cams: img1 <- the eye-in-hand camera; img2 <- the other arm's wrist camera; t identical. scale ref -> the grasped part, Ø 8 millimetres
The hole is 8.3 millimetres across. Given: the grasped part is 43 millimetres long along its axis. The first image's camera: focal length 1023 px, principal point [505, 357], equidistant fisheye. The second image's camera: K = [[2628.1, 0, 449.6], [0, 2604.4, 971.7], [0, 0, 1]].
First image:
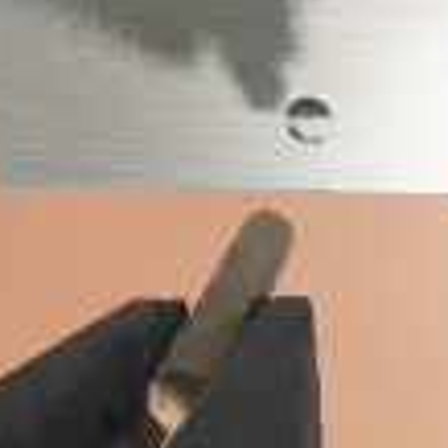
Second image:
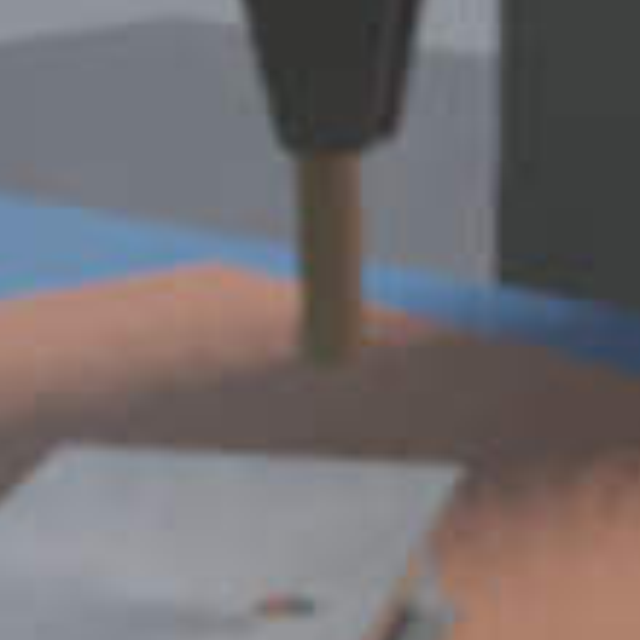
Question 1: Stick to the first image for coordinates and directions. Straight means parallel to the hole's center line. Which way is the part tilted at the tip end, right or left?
Left

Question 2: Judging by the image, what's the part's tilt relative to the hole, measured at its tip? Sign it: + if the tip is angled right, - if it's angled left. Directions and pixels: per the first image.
-5°

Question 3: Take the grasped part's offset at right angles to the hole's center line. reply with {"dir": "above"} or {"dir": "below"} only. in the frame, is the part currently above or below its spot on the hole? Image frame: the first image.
{"dir": "below"}

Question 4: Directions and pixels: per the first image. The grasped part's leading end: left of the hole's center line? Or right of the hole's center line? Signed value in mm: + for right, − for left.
1.8

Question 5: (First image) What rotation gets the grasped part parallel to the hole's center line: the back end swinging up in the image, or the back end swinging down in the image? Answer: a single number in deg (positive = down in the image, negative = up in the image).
1

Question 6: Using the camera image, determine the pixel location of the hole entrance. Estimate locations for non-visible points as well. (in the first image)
[309, 120]

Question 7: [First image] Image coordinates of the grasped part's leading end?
[267, 236]

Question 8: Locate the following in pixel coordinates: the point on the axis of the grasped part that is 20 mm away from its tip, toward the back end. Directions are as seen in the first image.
[234, 300]

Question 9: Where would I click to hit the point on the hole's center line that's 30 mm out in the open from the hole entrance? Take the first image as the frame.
[254, 189]

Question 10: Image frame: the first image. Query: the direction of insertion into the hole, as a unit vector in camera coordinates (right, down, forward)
[0.08, -0.52, 0.85]

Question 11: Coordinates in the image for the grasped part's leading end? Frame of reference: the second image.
[333, 362]

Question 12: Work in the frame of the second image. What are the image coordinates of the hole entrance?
[285, 607]

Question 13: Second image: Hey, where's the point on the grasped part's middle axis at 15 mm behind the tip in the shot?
[329, 237]

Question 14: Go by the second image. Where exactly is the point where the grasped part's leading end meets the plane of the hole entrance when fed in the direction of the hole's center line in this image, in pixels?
[337, 605]

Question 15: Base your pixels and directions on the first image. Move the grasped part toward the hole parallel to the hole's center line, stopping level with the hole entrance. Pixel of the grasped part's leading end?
[322, 157]

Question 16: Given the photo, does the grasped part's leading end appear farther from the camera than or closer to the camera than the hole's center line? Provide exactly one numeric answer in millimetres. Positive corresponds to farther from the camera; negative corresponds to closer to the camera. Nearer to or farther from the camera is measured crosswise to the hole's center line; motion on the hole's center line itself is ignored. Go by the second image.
0.4
